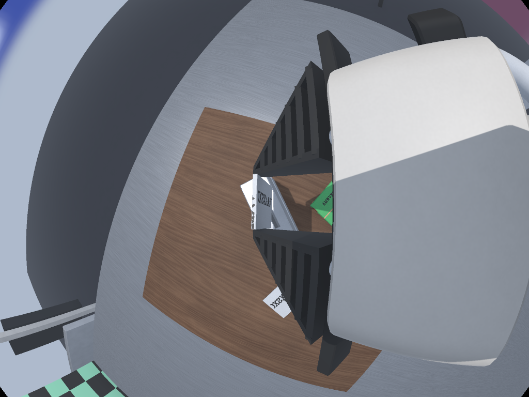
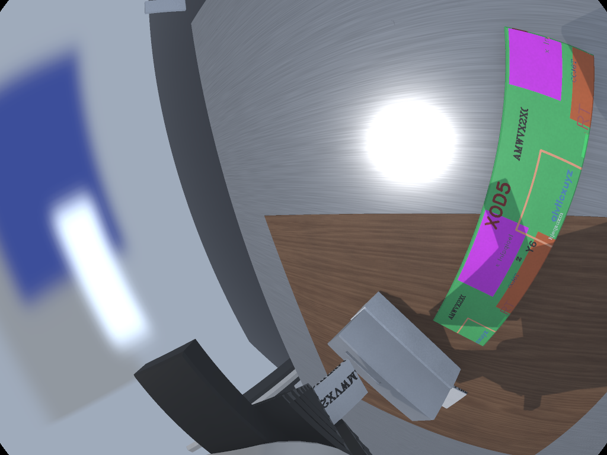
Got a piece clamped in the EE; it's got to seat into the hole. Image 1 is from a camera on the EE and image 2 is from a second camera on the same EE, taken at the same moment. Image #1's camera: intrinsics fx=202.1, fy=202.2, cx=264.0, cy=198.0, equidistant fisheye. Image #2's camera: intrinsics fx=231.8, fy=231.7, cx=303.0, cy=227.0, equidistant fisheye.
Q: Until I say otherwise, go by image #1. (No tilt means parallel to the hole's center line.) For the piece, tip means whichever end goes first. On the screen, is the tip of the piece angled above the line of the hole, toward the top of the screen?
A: No
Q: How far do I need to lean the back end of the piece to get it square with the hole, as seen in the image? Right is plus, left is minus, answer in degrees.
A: 2°
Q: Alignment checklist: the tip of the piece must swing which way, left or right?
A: left
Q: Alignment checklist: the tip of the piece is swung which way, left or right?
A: right
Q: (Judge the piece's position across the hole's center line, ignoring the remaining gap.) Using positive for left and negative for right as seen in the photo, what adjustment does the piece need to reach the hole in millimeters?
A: +2 mm
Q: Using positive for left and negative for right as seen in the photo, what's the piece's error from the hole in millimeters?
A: -2 mm
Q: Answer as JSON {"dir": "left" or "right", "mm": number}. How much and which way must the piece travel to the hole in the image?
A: {"dir": "left", "mm": 2}
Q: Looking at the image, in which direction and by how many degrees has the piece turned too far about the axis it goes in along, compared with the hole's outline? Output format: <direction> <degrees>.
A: clockwise 26
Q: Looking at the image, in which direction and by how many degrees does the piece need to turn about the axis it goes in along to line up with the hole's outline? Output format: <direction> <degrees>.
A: counterclockwise 26
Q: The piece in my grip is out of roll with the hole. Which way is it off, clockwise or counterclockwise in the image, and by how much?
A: Clockwise, by 26°.
